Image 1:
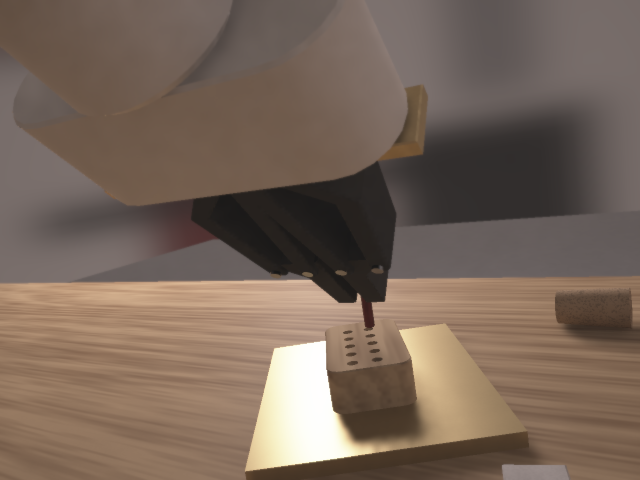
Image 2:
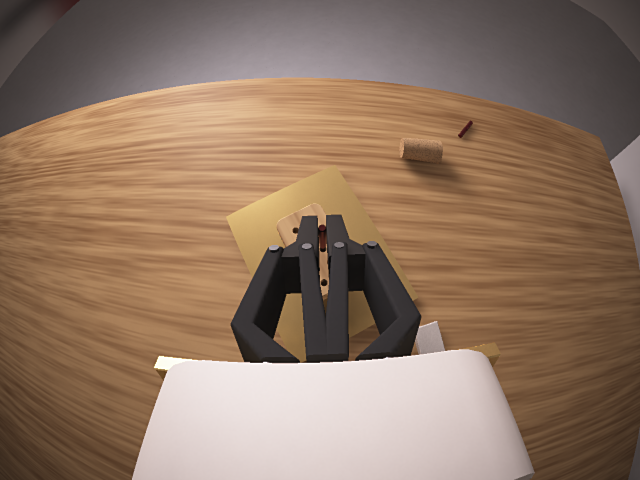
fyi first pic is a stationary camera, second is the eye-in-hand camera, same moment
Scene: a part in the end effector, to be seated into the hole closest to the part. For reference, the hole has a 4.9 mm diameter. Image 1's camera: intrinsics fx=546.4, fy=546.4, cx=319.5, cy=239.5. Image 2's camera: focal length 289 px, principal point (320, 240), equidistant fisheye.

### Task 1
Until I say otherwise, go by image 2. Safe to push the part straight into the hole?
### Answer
Yes. It's lined up and straight, so slide it straight in.
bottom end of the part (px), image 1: (370, 326)
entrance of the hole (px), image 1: (372, 343)
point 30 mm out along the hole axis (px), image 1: (363, 280)
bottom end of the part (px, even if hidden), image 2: (322, 245)
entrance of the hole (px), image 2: (323, 248)
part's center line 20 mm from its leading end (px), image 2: (322, 234)
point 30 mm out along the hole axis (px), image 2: (322, 233)
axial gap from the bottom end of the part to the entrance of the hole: 7.9 mm
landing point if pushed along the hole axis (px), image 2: (323, 248)
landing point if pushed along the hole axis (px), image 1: (372, 343)
